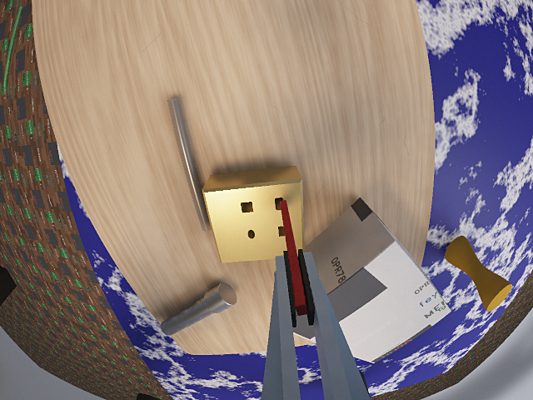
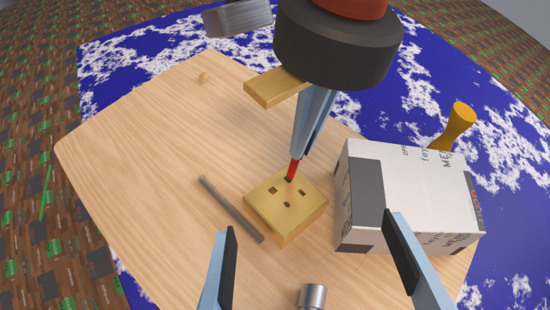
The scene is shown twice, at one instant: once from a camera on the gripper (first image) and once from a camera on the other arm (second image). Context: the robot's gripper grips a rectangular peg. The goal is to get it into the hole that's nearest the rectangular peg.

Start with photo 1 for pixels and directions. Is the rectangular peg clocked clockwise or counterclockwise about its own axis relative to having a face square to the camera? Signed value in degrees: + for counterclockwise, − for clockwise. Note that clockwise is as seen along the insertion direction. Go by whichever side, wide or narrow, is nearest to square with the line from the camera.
3
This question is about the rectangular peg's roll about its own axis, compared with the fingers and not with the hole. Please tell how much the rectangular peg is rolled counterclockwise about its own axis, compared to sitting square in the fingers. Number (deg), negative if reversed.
8
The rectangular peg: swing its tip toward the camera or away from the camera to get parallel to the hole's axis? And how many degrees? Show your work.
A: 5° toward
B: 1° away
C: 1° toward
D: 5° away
If it were straight, the rectangular peg would be seen about 27° from end-on
It's seen about 32° from end-on
Its tail end leans 32 - 27 = 5° away from the camera, so its tip points toward the camera
Answer: D
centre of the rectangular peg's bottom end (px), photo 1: (284, 205)
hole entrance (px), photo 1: (279, 204)
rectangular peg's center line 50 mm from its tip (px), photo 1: (294, 266)
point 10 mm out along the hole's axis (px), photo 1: (280, 211)
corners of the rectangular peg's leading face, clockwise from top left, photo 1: (279, 201), (285, 199), (288, 209), (282, 211)
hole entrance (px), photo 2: (287, 179)
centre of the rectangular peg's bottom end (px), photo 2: (289, 176)
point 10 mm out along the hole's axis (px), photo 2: (288, 173)
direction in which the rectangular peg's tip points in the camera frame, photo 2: [-0.12, 0.56, 0.82]
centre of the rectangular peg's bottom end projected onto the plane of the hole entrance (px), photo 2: (289, 178)
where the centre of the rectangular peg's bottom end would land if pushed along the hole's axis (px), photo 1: (283, 203)
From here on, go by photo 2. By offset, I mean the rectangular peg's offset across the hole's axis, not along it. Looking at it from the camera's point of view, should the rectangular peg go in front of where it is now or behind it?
front
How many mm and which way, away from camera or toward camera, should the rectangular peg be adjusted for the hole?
2.0 mm toward the camera.
